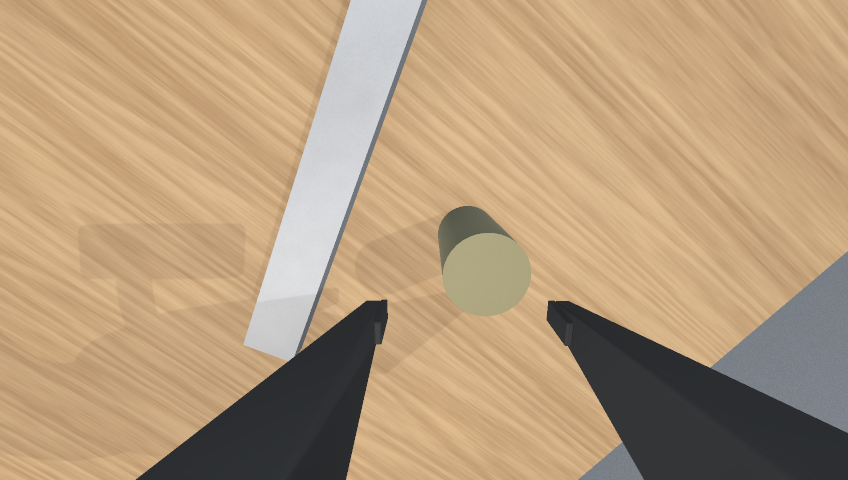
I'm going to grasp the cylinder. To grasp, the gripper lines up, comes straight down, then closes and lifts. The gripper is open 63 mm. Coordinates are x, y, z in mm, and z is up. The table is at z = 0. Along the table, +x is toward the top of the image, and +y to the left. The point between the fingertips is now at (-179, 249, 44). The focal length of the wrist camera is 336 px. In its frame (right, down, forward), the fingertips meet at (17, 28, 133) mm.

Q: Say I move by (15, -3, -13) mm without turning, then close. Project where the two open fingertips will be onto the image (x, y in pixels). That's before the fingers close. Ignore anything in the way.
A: (396, 263) and (545, 263)

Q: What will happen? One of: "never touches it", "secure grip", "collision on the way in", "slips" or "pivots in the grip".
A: secure grip
